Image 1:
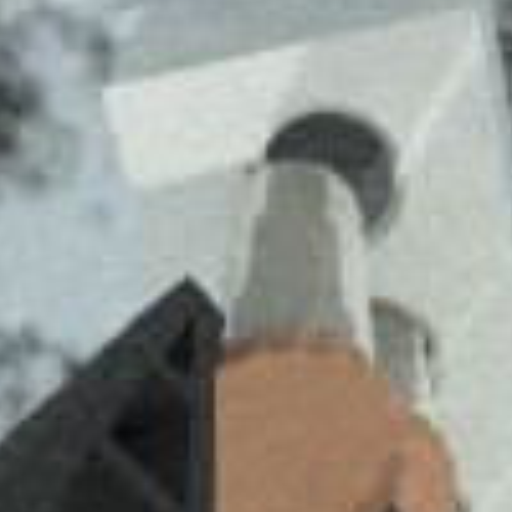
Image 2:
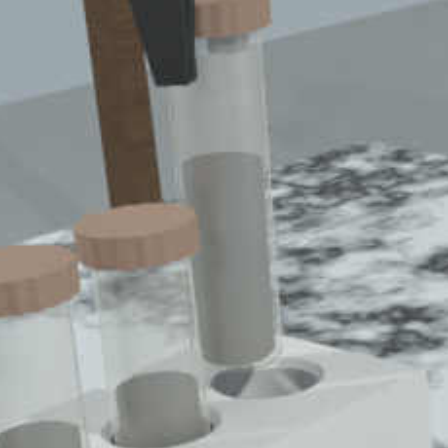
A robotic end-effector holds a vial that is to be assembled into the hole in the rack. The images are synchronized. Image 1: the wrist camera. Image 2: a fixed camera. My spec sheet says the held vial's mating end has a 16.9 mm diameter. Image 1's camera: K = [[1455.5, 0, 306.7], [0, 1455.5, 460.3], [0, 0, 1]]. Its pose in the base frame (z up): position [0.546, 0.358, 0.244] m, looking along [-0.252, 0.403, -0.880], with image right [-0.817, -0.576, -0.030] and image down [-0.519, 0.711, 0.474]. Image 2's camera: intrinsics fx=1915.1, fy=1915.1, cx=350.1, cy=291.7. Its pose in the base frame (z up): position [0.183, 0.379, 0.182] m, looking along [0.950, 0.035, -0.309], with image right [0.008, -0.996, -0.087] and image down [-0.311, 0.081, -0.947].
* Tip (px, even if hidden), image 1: [295, 222]
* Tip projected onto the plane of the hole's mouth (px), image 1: [296, 211]

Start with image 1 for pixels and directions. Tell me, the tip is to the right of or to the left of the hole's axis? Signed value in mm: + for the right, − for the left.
-3.5

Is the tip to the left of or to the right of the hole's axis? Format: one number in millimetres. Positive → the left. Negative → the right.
3.5
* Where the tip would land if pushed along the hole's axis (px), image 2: [239, 378]
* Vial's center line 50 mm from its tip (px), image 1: [290, 378]

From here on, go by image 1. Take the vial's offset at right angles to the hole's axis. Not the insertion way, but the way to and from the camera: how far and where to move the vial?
4.1 mm closer to the camera

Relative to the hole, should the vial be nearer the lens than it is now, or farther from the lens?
Nearer
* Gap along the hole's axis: 4.2 mm
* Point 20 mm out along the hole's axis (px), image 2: [256, 275]
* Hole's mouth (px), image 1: [325, 184]

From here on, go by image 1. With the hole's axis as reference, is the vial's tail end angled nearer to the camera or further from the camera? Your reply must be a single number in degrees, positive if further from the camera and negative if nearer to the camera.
-1

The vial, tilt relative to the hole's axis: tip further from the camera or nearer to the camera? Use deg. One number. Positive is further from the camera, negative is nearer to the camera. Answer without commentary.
1
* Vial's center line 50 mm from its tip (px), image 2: [216, 92]
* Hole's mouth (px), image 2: [267, 377]

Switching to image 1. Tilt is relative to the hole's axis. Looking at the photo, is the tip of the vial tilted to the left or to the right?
To the left.
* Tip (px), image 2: [237, 357]

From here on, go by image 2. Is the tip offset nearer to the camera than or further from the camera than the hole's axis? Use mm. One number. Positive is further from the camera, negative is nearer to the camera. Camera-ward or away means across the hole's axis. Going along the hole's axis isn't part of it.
1.4

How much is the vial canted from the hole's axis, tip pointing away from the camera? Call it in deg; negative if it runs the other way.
1
